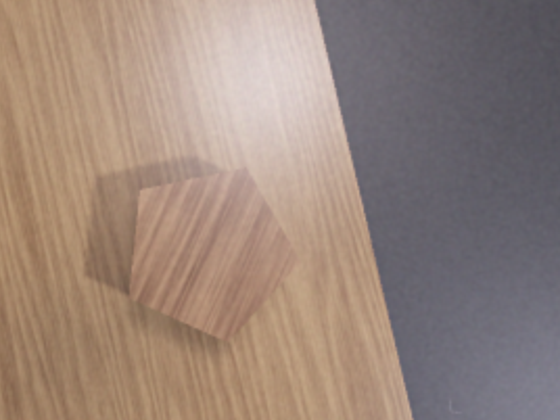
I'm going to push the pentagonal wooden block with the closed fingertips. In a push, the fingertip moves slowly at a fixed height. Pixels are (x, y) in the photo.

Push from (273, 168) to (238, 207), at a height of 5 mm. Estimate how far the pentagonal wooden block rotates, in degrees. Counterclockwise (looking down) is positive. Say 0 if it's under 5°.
0
